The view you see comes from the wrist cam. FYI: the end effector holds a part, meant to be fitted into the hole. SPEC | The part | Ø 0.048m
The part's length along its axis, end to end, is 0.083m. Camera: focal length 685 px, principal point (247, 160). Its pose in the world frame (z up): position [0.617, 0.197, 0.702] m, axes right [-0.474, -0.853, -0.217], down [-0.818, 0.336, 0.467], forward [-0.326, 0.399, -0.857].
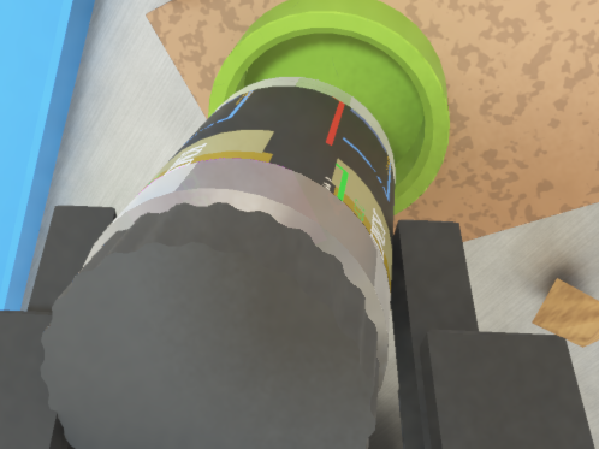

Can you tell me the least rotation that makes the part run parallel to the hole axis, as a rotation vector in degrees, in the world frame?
[-4, -7, 0]

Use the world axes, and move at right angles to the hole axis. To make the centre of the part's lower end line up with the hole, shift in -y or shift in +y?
-y

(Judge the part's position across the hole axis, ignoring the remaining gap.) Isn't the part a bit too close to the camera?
No

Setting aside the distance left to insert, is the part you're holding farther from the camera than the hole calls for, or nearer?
Farther

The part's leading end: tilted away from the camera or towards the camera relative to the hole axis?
away

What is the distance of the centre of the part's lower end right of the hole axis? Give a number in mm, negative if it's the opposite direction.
-4.1

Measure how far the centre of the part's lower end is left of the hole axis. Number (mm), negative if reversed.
4.1

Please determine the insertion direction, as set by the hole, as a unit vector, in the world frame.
[0.00, 0.00, -1.00]
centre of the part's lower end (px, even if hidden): (294, 171)
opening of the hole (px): (324, 130)
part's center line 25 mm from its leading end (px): (276, 214)
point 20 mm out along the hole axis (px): (313, 167)
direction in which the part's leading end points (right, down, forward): [0.21, -0.34, 0.92]
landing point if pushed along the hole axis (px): (303, 143)
